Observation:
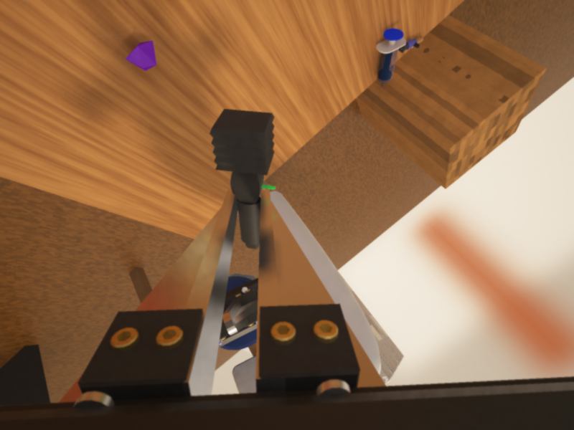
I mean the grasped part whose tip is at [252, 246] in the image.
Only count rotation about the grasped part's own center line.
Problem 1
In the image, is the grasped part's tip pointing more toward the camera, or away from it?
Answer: away
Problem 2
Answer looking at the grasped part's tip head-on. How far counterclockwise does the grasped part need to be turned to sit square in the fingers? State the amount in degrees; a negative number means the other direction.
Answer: -12
